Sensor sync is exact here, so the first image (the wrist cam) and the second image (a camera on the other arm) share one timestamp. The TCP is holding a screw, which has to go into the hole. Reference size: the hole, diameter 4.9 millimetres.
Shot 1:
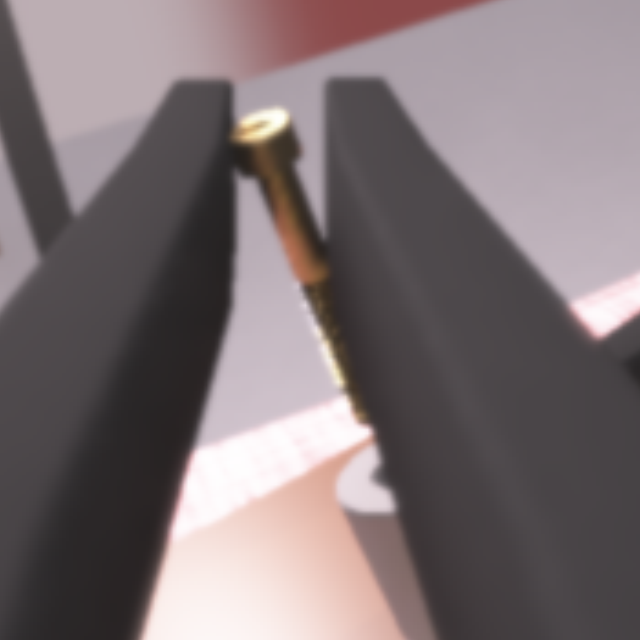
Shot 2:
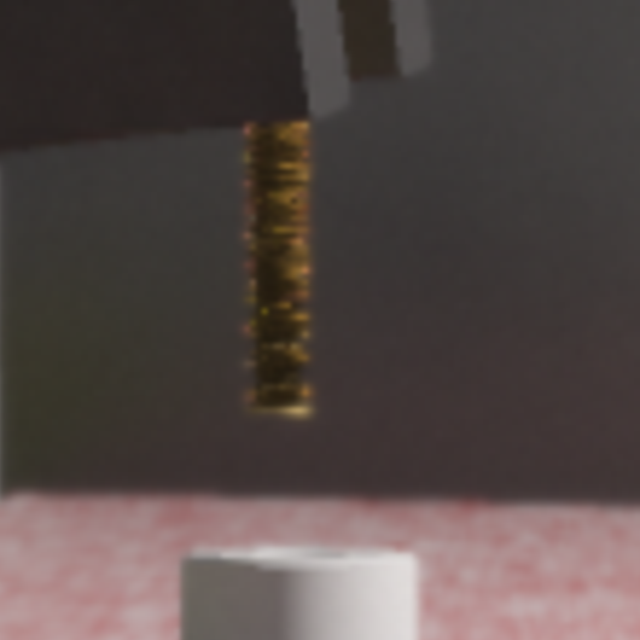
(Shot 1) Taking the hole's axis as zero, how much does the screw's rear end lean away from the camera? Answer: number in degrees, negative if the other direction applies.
0
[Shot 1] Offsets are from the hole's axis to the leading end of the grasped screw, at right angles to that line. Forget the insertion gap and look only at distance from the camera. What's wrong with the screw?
Too close to the camera.
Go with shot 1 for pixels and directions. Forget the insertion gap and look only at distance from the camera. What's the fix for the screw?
Move it away from the camera.
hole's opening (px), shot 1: [397, 470]
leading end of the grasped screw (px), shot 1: [373, 416]
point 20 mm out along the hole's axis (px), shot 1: [330, 315]
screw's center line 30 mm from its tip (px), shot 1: [267, 153]
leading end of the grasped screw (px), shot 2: [278, 413]
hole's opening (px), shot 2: [298, 553]
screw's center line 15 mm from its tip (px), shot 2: [277, 162]
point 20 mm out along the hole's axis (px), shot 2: [298, 215]
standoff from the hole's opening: 8.2 mm
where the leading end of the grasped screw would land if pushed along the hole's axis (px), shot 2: [278, 552]
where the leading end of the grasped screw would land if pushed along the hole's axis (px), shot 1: [399, 477]
